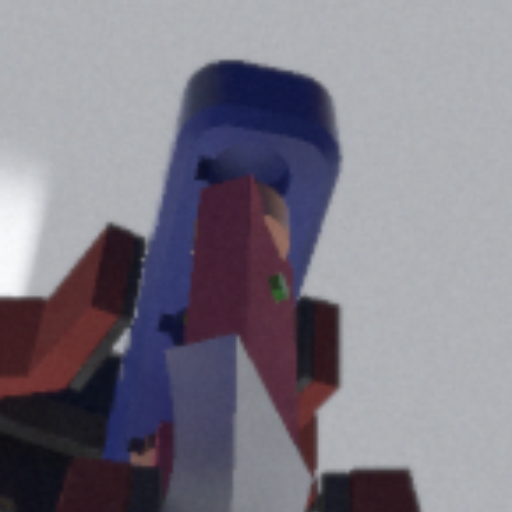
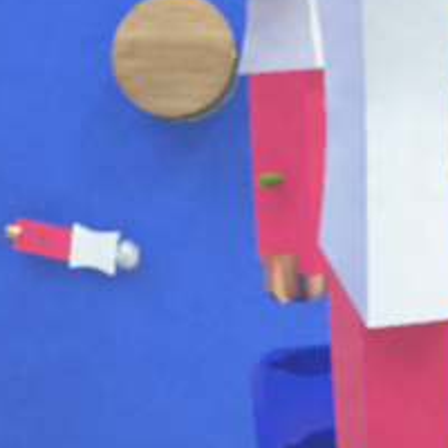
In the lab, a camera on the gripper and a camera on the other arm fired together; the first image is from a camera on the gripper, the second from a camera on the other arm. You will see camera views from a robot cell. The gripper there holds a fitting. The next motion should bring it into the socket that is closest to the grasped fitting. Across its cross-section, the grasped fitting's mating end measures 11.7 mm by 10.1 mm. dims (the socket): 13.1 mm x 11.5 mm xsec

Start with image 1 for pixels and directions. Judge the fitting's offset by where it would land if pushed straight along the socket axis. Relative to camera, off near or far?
Near
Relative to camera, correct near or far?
Far
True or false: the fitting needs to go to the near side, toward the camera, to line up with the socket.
False
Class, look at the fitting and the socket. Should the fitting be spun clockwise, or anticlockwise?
clockwise
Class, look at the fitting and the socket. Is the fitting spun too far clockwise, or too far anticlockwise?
anticlockwise
